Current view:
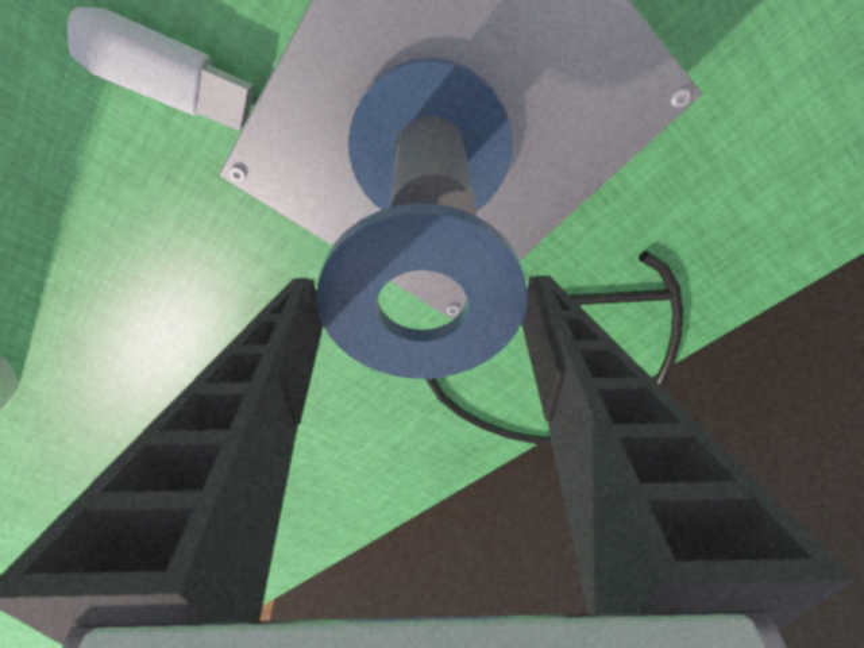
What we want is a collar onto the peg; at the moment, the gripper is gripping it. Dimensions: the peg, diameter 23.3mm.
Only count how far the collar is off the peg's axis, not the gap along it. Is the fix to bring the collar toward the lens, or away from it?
Toward the lens, 17.6 mm.

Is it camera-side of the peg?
No.
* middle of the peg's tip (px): [433, 216]
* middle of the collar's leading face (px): [422, 296]
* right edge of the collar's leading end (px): [523, 293]
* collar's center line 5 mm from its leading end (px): [422, 307]
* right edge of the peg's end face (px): [476, 215]
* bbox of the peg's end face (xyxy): [389, 174, 476, 253]
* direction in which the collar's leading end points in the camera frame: [-0.02, -0.66, 0.75]
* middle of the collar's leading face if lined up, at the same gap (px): [434, 239]
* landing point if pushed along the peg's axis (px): [422, 271]
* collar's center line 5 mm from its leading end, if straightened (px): [422, 307]
